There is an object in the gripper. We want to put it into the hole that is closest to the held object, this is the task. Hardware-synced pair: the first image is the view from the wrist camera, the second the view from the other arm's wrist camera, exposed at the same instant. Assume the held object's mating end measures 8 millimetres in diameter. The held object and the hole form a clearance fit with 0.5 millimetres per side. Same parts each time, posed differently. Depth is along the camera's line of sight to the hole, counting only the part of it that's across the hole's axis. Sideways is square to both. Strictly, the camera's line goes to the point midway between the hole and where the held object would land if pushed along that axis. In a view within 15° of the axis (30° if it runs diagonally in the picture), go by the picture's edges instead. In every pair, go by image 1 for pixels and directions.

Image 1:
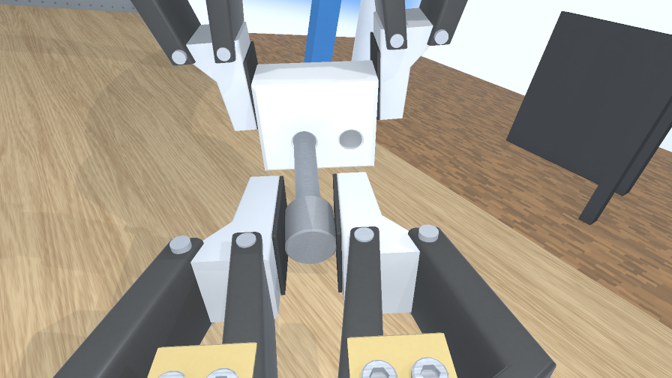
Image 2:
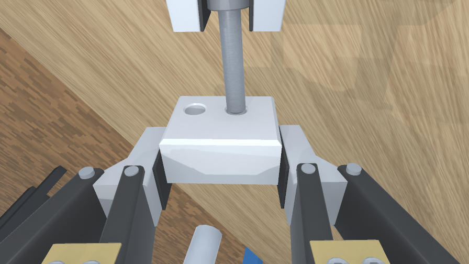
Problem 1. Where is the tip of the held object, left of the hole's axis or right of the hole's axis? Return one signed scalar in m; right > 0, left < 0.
0.000
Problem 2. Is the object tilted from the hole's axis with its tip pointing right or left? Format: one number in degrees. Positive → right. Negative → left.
-3
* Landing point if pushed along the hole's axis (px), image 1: (304, 138)
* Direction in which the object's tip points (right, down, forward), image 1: [-0.10, -0.65, 0.75]
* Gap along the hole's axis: 0.000 m

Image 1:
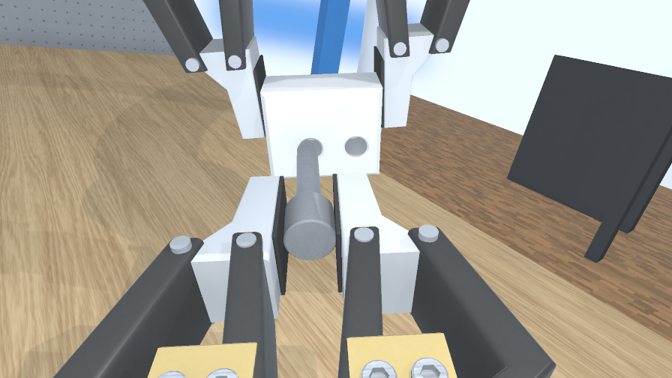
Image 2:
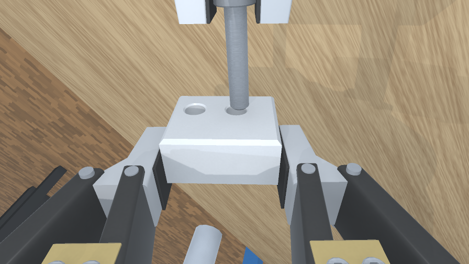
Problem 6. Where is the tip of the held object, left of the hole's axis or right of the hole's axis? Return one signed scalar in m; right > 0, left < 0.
-0.001
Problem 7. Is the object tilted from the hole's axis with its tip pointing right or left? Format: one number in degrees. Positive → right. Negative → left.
-2
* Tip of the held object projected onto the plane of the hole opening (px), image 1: (307, 148)
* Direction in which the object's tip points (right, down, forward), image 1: [-0.08, -0.55, 0.83]
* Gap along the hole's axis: 0.002 m

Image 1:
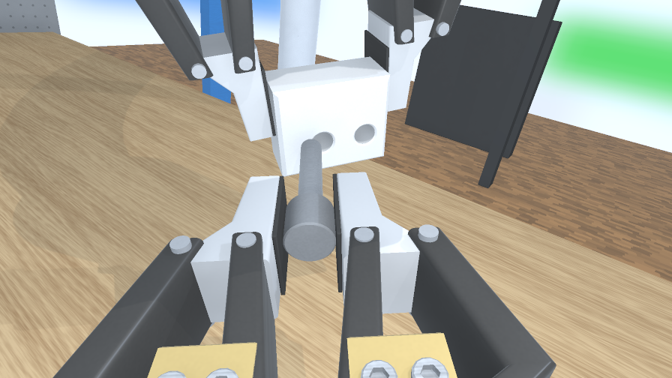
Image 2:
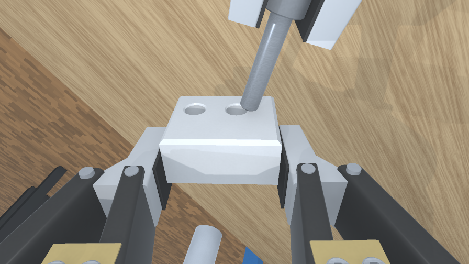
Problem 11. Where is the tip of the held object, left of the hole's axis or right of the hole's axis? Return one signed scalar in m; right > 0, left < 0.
-0.005
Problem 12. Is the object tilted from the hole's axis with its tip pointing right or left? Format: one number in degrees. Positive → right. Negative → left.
14
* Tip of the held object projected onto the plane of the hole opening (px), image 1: (310, 145)
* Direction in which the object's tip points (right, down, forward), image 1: [-0.04, -0.58, 0.81]
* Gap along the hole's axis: 0.001 m

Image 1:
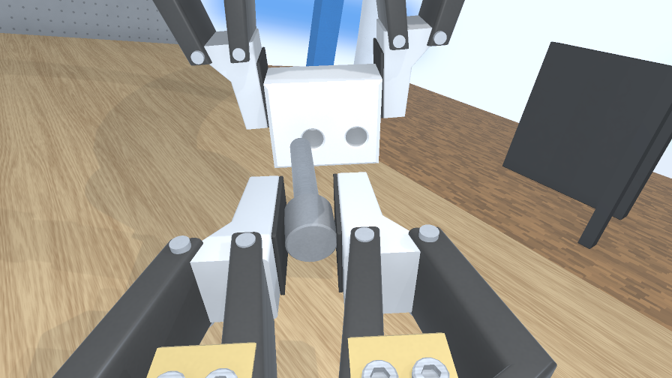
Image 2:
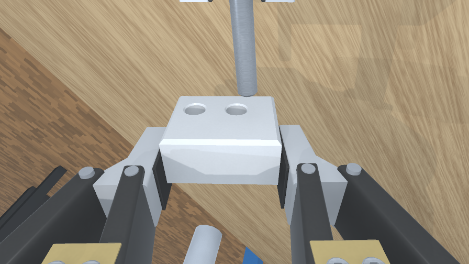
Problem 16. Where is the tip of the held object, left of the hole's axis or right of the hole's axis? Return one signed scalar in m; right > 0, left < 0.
-0.005
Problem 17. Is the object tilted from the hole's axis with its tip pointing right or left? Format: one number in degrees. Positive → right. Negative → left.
-5
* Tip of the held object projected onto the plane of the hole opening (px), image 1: (300, 135)
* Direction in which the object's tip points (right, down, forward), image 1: [-0.13, -0.59, 0.80]
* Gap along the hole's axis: 0.008 m

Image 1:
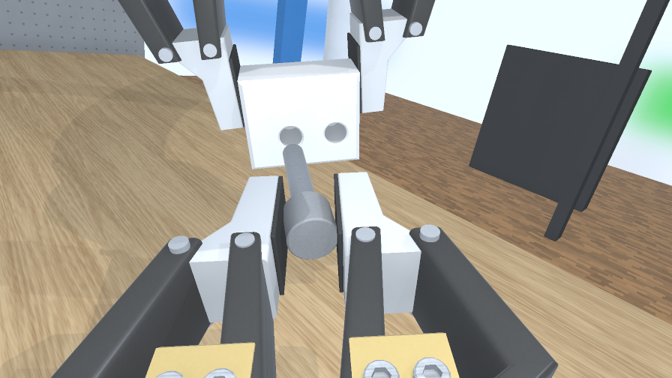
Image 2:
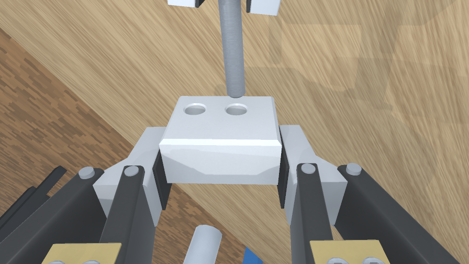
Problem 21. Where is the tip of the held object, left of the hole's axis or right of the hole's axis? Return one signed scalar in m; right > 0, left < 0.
0.000
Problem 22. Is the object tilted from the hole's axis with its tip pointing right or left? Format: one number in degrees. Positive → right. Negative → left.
-3
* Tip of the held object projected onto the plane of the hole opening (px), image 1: (292, 146)
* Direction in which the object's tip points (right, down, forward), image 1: [-0.20, -0.53, 0.83]
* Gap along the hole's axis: 0.005 m

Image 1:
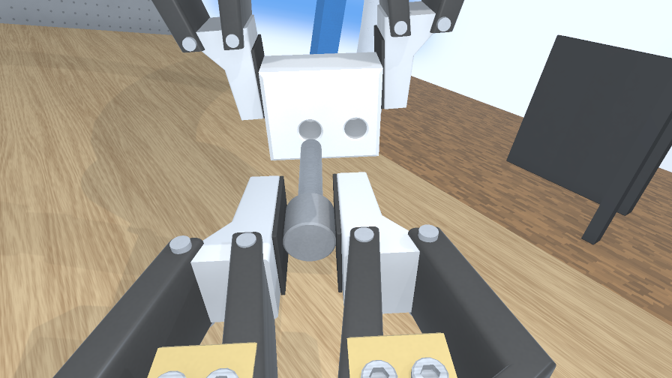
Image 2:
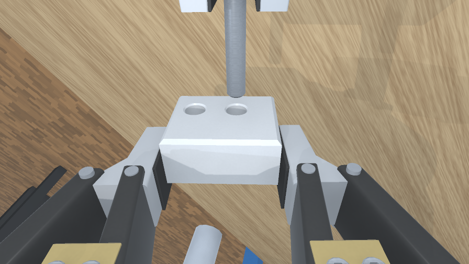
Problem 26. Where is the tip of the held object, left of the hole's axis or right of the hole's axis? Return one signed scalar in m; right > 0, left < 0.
0.001
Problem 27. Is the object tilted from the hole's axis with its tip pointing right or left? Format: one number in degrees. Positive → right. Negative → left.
0
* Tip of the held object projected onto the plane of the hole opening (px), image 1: (311, 141)
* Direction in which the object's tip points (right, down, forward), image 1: [-0.04, -0.58, 0.81]
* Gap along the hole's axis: 0.005 m
